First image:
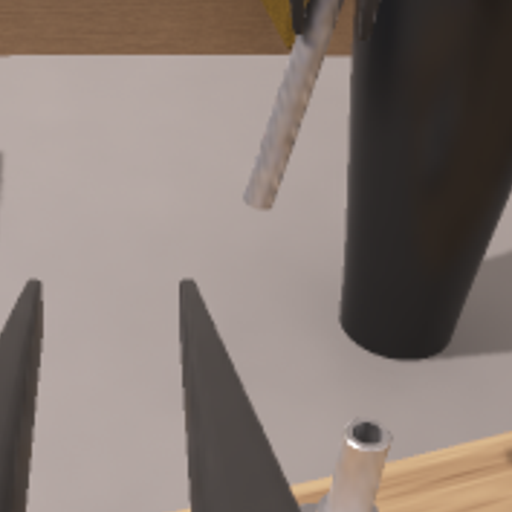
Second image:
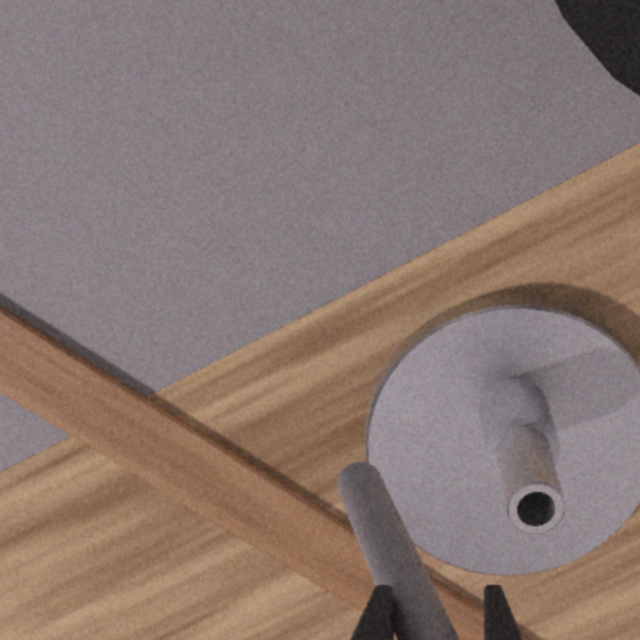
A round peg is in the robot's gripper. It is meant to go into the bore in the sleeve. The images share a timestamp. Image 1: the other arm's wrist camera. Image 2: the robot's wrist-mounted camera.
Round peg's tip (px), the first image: [257, 201]
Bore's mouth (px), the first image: [368, 433]
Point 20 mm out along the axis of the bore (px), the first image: [384, 364]
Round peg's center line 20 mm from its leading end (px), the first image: [284, 122]
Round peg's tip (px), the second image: [359, 482]
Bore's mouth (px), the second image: [536, 509]
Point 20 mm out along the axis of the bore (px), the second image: [548, 561]
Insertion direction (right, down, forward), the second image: [-0.08, -0.44, 0.89]
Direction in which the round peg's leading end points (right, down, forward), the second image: [-0.25, -0.38, 0.89]
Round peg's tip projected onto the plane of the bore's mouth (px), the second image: [360, 383]
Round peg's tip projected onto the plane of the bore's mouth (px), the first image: [237, 344]
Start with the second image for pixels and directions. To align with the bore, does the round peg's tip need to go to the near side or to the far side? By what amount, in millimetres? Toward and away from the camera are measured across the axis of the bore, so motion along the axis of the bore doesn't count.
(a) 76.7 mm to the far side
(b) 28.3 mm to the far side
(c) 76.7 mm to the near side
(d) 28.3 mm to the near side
b
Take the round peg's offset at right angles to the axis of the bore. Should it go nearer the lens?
No
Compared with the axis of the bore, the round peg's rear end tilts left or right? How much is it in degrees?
10° right
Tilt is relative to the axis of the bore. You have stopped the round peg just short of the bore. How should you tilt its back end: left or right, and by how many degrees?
Left, 10°
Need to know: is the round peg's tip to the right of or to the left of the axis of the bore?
Left
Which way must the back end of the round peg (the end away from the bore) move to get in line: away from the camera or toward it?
Away from the camera
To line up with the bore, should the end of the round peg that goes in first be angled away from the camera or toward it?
toward
